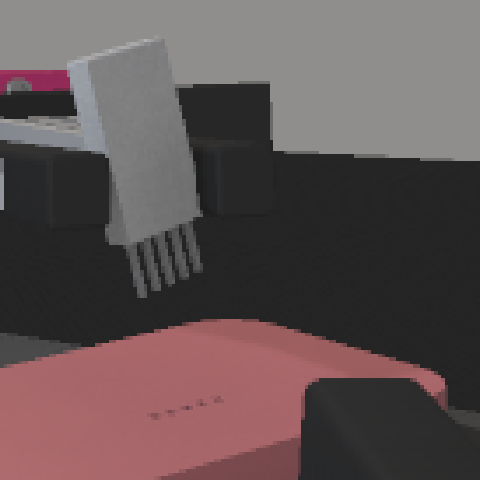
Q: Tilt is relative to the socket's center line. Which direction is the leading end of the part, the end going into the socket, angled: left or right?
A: right

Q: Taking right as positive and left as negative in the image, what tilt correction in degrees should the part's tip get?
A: -10°

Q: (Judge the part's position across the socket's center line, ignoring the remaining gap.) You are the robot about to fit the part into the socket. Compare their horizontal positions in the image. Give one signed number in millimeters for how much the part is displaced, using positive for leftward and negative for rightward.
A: +1 mm

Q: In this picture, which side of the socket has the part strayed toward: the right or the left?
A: It has strayed toward the left.

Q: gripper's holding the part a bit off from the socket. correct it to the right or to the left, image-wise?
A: to the right

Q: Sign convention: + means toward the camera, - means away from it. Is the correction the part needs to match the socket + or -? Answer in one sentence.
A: The correction is -.

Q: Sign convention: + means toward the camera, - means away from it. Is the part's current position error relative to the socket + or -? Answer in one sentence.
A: The error is +.

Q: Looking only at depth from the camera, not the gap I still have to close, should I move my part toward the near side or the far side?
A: Toward the far side.
